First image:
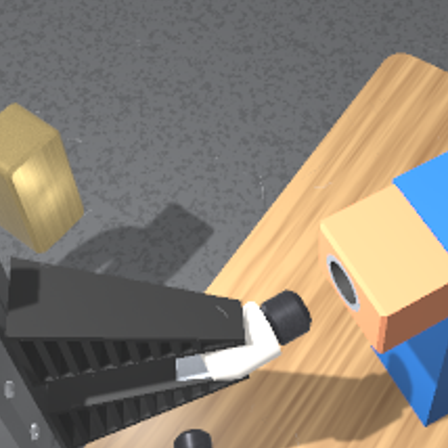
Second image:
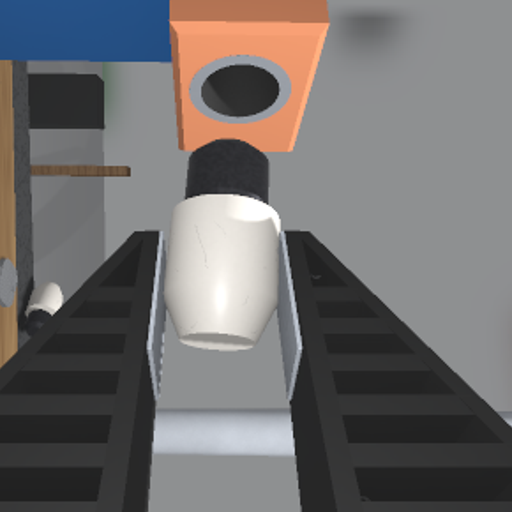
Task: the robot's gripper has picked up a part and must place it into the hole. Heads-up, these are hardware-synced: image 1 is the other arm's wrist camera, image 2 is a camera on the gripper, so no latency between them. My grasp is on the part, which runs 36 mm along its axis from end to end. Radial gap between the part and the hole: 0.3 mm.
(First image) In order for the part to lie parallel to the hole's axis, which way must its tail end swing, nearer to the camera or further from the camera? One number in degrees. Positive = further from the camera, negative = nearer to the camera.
-3
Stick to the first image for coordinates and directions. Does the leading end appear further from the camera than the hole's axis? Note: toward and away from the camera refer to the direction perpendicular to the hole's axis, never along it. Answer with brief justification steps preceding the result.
The first image: leading end at [303, 306], hole at [342, 282]
The second image: leading end at [229, 154], hole at [240, 92]
Let g be the gap along the axis, d the offset away from the first image's camera, and s the offset downward in the first image
s ≈ 0.9 mm
In the first image it looks 15.1 mm out along the axis: 0.96 g + 0.27 d = 15.1
In the second image it looks -2.4 mm across the axis (right is positive): -0.88 d - 0.47 s = -2.4
Solving: g = 15.1 mm, d = 2.2 mm
Final answer: yes
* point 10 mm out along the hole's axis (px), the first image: [316, 296]
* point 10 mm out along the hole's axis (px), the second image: [241, 133]
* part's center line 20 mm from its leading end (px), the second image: [223, 250]
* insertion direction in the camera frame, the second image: [0.00, -0.92, 0.39]
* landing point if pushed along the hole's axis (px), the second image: [228, 92]
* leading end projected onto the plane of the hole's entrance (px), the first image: [342, 286]
